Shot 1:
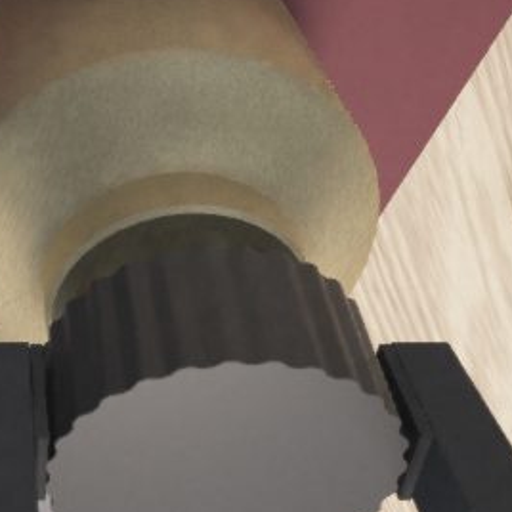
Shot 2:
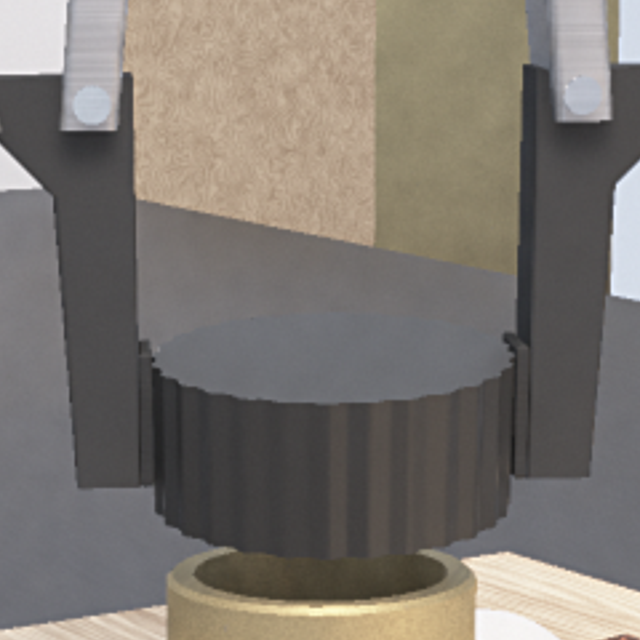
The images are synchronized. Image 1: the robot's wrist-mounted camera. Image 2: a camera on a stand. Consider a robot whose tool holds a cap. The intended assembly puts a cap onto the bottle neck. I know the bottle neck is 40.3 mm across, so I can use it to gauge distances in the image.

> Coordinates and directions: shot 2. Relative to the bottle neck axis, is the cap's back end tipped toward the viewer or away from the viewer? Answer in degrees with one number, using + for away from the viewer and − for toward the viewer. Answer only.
-6
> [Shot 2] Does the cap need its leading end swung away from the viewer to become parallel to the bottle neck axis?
no
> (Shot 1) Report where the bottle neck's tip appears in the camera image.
[180, 318]
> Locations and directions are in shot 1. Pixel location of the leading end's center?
[199, 361]
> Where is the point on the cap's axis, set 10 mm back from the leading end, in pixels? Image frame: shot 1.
[211, 419]
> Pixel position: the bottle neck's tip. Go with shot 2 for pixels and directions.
[320, 571]
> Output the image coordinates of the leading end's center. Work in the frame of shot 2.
[331, 501]
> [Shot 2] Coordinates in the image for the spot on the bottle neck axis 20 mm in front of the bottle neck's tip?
[320, 418]
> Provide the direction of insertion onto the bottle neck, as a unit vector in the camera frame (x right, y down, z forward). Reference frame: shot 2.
[0.02, 0.96, 0.29]
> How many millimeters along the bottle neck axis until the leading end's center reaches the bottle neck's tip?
9 mm
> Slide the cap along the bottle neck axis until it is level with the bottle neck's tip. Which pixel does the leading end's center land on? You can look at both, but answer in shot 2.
[331, 571]
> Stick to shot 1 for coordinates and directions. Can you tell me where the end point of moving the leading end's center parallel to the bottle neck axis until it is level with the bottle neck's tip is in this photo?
[189, 318]
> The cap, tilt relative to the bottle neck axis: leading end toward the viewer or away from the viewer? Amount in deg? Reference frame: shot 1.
6 degrees toward
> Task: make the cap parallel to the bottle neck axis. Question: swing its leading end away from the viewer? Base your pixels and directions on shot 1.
yes
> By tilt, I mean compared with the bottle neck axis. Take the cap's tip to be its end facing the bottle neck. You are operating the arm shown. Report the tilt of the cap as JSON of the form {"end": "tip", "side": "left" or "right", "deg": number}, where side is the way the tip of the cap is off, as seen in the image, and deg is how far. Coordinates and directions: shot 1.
{"end": "tip", "side": "right", "deg": 2}
